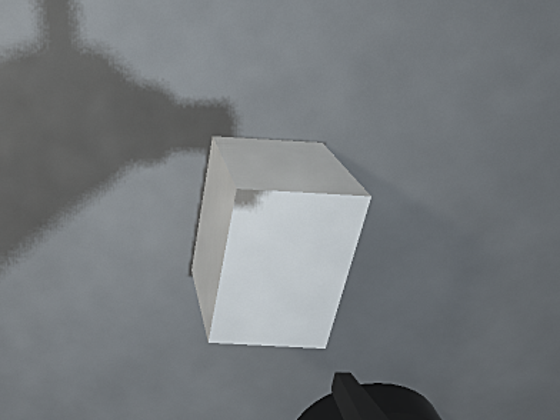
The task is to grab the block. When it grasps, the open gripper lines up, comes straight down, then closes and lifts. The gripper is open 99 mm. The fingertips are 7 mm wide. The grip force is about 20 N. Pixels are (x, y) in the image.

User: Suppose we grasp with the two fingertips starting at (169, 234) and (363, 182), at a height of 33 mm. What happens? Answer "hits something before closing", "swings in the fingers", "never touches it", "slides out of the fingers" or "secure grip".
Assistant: secure grip
